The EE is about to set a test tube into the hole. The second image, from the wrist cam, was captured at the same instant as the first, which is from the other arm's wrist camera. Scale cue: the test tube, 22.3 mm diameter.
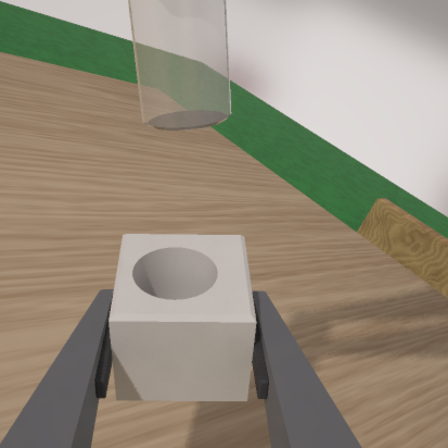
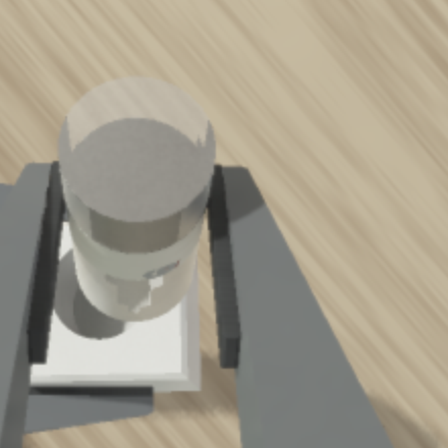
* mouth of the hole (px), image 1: (175, 271)
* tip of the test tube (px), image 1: (187, 119)
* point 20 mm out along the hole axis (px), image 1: (175, 208)
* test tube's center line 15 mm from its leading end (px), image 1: (181, 56)
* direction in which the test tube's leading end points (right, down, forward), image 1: [0.08, 0.88, 0.46]
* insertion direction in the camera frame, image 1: [-0.02, 0.80, 0.60]
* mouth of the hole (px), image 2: (99, 288)
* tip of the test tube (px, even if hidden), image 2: (134, 265)
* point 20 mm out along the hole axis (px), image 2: (82, 271)
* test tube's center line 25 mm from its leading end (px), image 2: (135, 221)
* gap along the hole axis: 37.6 mm
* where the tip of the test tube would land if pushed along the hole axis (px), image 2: (160, 298)
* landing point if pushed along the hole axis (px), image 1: (185, 242)
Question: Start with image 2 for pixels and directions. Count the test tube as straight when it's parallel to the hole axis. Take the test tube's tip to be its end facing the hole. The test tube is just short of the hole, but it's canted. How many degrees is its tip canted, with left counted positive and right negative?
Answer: +9°
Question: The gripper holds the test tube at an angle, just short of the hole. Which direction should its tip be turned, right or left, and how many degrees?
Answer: Right, 9 degrees
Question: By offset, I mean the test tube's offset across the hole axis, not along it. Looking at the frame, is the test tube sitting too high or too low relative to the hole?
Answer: Too low
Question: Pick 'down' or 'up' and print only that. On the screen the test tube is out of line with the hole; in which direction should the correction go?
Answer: up
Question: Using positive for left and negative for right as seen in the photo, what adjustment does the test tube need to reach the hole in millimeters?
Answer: +13.8 mm
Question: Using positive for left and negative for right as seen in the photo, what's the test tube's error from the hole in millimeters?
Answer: -13.8 mm
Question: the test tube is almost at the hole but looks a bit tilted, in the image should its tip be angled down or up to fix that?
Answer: its tip should be angled up.
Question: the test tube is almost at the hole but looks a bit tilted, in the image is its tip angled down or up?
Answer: its tip is angled down.
